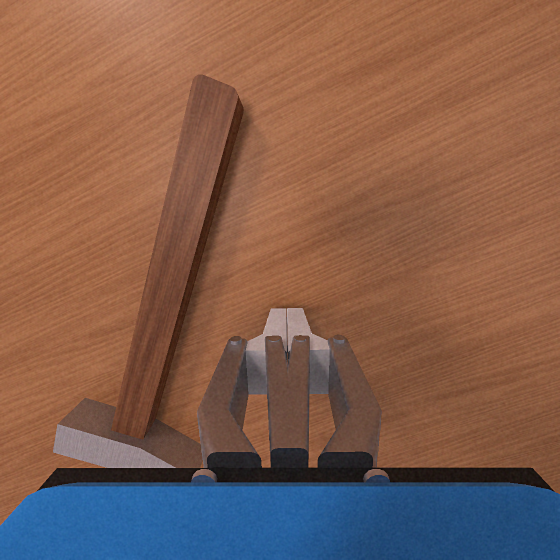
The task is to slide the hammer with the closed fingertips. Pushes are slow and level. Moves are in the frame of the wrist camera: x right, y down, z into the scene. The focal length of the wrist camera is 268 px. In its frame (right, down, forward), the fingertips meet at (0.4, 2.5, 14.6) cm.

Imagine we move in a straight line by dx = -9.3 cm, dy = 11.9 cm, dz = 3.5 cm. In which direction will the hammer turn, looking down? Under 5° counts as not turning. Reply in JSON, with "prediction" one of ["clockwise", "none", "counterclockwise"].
{"prediction": "clockwise"}

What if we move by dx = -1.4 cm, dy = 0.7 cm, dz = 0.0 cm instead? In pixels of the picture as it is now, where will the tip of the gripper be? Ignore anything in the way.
(260, 337)

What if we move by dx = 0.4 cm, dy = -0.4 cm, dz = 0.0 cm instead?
(293, 317)
